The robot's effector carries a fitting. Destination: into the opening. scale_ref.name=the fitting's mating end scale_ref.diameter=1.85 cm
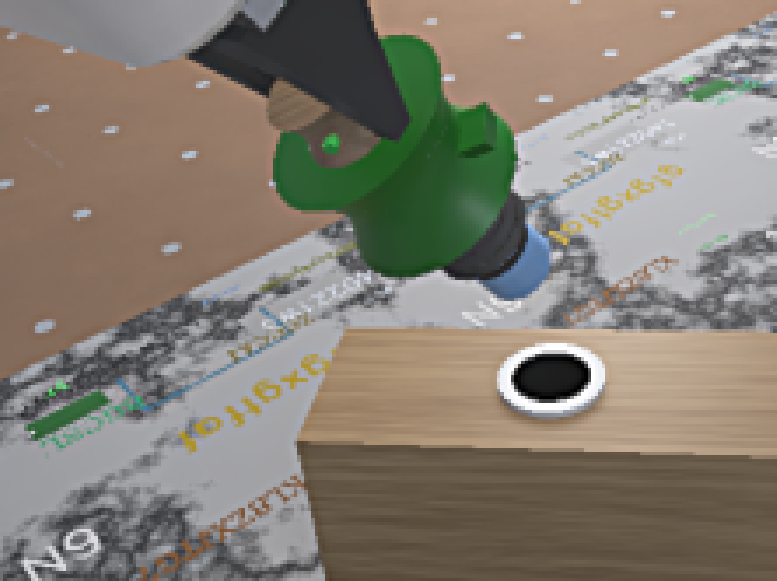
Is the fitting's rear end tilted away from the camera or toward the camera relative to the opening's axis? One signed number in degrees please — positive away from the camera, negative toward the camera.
-21

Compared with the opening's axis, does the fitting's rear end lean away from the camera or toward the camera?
Toward

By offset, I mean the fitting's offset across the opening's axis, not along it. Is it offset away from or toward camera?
Away

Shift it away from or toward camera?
Toward

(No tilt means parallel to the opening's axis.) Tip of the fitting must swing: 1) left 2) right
1

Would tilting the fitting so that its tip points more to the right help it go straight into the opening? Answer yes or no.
no
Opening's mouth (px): x=551, y=376
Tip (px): x=521, y=268
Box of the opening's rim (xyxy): [513, 352, 590, 401]
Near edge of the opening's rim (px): x=554, y=401
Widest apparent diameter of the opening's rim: 77 px
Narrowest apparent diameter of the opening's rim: 49 px
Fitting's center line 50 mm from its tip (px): x=397, y=158
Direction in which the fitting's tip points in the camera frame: [0.56, 0.57, 0.60]
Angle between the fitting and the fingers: 0 deg
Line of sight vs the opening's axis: 52 deg
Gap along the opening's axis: 24 mm
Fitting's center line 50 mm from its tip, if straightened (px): x=500, y=80
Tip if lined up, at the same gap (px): x=542, y=291
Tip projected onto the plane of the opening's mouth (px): x=530, y=350
